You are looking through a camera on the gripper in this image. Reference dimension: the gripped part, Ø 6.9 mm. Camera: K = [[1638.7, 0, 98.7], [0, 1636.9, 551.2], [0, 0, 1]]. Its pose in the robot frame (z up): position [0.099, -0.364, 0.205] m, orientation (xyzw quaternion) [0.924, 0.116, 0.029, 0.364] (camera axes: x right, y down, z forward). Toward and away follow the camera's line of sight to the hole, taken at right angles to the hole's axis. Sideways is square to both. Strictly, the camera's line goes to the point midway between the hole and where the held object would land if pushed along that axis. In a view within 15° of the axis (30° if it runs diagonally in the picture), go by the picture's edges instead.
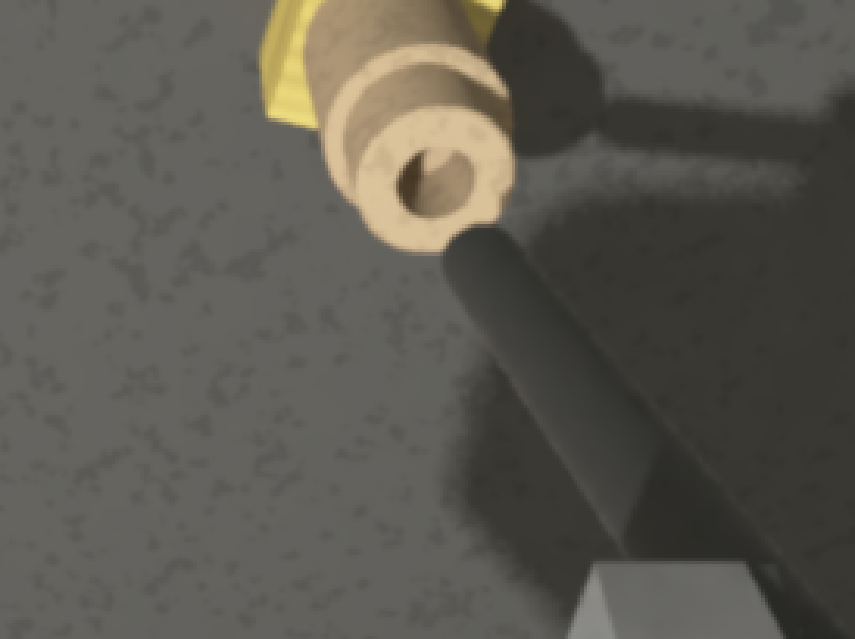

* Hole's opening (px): (435, 183)
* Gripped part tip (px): (479, 260)
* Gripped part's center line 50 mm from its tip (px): (647, 485)
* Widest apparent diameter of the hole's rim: 82 px
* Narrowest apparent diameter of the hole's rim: 70 px
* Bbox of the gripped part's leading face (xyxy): [441, 222, 518, 297]
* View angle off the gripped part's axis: 20°
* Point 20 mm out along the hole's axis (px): (470, 274)
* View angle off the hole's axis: 27°
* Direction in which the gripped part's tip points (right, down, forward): [0.00, -0.44, 0.90]
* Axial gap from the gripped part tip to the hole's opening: 23 mm
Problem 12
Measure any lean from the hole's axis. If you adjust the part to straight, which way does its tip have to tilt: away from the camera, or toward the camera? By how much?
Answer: Toward the camera, 10 degrees
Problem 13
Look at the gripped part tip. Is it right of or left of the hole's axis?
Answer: Right
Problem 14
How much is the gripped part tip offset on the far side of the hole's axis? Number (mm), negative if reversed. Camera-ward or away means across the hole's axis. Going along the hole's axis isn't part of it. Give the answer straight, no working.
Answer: -3
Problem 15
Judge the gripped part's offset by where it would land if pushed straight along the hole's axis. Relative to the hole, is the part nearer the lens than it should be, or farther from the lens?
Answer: Nearer
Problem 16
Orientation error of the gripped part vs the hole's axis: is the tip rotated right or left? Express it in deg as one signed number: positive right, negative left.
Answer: -5
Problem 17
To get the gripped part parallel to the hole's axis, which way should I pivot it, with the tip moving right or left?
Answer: Right
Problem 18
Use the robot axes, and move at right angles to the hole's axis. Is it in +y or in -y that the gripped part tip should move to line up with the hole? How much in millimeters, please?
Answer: -y, 3 mm
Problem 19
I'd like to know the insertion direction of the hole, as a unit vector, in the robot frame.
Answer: [0.00, -0.10, -0.99]
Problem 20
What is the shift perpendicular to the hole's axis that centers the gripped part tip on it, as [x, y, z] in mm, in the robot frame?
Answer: [0.8, -2.9, 0.3]
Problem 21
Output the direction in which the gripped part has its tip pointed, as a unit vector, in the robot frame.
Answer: [0.04, -0.29, -0.96]
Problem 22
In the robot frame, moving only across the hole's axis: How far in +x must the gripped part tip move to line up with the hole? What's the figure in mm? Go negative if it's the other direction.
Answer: 1
